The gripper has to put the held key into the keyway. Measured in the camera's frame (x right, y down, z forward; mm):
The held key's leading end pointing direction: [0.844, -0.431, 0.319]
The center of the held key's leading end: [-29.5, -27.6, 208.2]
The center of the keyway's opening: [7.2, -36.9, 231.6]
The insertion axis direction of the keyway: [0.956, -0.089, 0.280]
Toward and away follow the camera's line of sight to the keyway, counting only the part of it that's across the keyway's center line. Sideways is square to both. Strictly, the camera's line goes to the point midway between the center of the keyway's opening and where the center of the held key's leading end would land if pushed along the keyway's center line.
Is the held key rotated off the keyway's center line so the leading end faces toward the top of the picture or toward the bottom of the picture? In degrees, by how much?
up, 19.7 deg
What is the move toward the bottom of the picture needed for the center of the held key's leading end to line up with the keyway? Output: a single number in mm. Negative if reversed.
-4
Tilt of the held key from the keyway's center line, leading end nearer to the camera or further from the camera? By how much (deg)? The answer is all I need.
further, 6.9 deg
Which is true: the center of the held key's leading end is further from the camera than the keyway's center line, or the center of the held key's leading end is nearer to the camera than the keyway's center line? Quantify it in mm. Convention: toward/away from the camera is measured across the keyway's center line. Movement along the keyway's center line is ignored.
nearer, 13 mm
